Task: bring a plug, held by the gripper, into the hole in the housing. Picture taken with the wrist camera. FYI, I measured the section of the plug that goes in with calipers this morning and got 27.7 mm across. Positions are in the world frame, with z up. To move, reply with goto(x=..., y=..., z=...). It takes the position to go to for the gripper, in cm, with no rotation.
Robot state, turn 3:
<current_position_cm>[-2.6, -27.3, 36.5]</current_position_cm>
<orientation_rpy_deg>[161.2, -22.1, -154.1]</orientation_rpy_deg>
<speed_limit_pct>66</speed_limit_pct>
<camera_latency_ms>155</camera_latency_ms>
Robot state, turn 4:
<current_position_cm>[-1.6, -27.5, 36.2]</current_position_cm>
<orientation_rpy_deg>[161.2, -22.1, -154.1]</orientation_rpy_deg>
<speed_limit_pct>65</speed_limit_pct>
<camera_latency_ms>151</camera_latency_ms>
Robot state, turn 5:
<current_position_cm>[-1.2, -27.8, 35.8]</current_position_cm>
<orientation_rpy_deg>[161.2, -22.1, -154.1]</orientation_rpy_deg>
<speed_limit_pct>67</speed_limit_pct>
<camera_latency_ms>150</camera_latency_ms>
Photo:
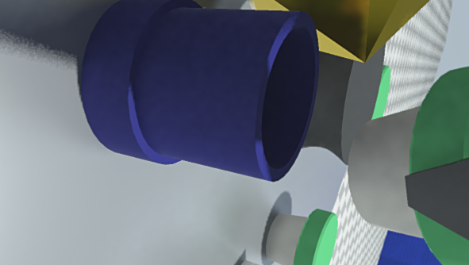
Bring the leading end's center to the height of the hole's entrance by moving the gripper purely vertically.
goto(x=-1.2, y=-27.8, z=34.1)
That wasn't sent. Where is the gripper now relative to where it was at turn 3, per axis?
[1.4, -0.5, -0.7]
